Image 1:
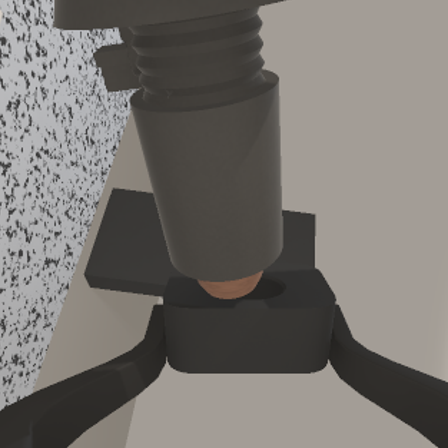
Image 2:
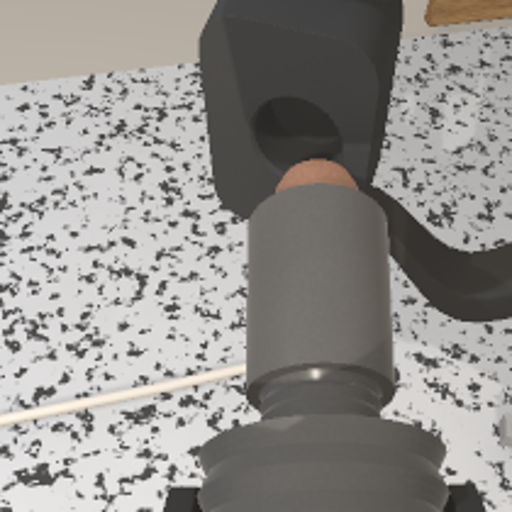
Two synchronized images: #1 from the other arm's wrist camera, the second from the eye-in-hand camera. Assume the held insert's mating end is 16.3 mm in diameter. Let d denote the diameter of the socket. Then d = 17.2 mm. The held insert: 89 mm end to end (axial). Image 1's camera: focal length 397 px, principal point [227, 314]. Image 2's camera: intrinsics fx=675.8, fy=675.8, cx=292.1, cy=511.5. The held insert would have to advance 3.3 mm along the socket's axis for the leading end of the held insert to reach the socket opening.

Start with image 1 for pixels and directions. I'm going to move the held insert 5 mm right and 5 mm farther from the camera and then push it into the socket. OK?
Not yet. Tilt the held insert's tail end 6° right and 17° farther from the camera, pivoting on its tip. Then make that move, and slide it straight in.
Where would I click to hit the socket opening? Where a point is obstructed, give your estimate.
[251, 285]
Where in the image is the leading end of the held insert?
[230, 281]
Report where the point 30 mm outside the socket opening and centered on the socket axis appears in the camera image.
[254, 167]
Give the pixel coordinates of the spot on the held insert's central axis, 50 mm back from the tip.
[198, 49]
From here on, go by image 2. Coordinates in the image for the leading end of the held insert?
[316, 185]
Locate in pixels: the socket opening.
[296, 143]
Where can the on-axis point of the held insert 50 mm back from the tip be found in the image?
[320, 426]
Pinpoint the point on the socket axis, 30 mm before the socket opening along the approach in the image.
[248, 265]
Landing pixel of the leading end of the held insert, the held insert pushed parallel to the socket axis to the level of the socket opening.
[320, 173]
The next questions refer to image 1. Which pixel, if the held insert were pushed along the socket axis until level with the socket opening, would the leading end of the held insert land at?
[230, 293]
